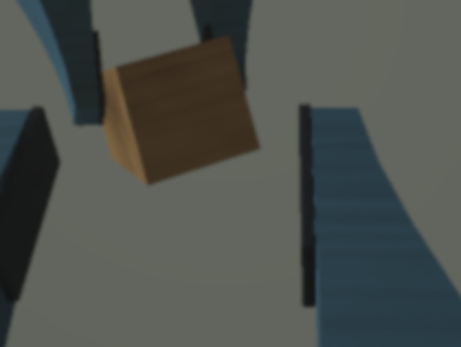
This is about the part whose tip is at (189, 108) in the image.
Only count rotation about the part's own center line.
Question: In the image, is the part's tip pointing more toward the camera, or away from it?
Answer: toward
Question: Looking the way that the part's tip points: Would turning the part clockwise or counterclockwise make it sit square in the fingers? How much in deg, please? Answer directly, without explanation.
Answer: counterclockwise, 12 degrees
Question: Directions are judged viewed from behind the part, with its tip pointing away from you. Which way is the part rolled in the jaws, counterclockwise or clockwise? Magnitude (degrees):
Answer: clockwise, 12 degrees
